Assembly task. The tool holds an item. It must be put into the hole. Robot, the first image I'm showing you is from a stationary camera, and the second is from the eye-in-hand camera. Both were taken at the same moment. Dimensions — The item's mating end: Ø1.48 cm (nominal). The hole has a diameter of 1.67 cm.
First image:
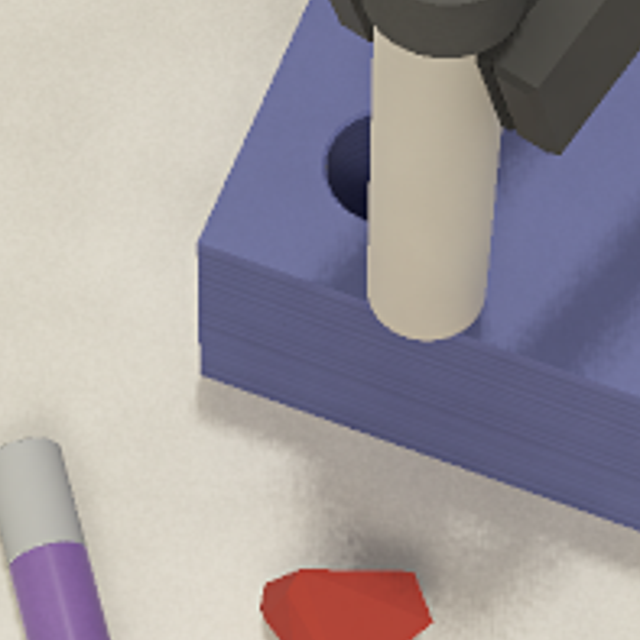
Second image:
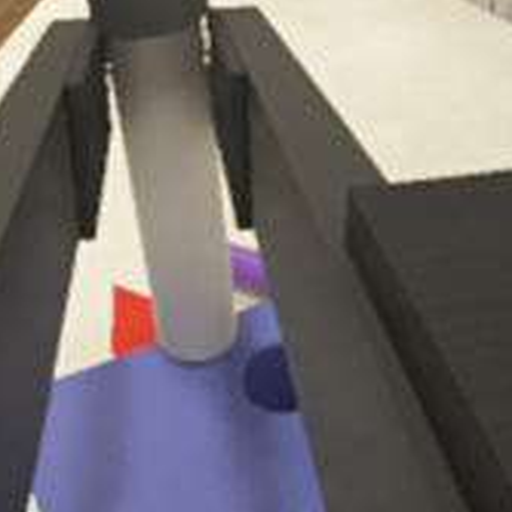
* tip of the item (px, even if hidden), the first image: (426, 292)
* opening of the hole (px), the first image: (391, 166)
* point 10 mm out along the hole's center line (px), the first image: (394, 126)
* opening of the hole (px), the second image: (286, 374)
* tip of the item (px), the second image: (197, 335)
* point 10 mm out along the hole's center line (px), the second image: (282, 336)
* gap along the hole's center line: 1.3 mm
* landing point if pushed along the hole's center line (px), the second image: (198, 340)
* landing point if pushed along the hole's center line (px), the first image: (425, 296)

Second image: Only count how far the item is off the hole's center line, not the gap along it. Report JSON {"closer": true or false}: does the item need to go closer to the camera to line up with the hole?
{"closer": true}

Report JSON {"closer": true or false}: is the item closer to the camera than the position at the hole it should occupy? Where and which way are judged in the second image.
{"closer": false}

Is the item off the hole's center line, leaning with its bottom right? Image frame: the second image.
no

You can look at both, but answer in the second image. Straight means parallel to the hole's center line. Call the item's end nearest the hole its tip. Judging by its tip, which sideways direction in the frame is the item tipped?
Left

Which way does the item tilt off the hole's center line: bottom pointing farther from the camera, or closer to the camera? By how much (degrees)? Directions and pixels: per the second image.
0 degrees

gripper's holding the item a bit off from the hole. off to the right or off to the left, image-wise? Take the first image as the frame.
to the right

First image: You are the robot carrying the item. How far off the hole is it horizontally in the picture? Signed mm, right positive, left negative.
+6.1 mm

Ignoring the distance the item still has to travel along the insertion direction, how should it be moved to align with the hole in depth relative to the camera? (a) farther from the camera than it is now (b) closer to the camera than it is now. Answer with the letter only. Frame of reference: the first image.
a

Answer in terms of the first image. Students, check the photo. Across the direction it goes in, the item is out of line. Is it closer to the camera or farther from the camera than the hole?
Closer
